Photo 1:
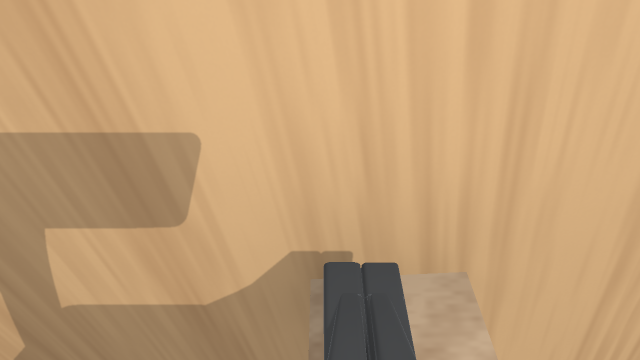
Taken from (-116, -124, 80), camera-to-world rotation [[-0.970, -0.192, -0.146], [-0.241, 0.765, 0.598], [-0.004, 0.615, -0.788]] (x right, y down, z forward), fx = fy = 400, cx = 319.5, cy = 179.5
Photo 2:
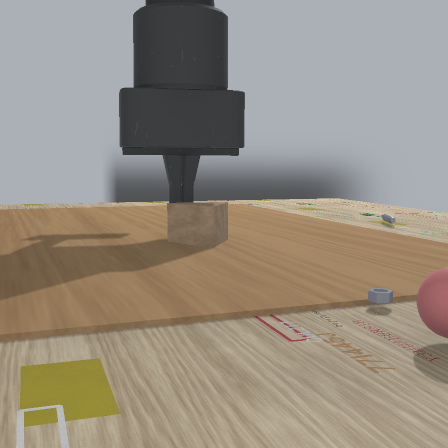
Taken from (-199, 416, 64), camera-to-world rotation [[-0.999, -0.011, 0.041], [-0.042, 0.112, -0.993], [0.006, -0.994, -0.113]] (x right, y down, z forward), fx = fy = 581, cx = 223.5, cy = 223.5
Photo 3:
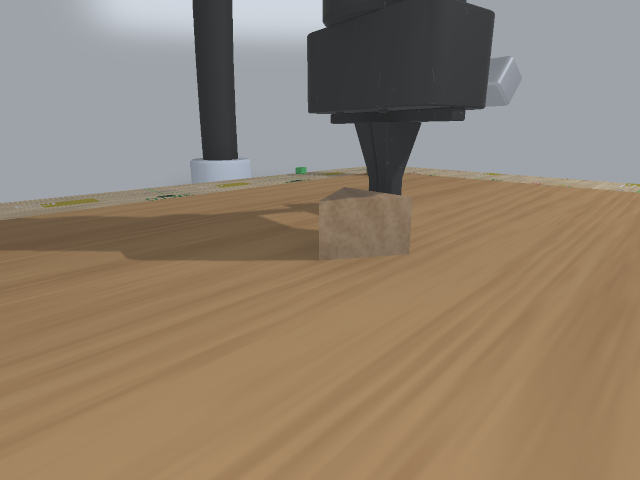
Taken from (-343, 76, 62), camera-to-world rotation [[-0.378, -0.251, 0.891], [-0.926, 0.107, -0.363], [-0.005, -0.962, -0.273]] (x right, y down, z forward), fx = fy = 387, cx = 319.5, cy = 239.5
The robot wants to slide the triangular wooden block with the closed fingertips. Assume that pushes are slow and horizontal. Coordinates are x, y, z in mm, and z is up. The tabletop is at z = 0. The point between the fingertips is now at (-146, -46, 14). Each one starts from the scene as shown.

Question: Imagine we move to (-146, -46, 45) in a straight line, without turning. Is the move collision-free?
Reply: Yes

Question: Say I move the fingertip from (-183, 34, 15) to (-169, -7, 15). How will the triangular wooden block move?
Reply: It slides along with almost no turn.

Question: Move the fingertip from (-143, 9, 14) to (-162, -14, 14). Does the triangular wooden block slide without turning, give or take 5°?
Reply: Yes.

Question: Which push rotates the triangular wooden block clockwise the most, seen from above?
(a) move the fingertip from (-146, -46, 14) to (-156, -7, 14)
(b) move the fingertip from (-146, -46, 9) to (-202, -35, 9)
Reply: (b)

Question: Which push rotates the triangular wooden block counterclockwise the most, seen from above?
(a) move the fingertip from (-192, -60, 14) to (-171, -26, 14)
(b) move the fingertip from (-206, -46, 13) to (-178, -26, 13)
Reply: (b)

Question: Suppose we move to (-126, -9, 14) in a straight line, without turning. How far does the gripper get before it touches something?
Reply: About 17 mm

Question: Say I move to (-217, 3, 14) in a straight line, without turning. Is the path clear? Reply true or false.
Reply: false

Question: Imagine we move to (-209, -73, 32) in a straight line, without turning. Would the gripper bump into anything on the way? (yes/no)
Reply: no

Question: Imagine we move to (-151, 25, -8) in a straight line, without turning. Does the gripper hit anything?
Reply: Yes.
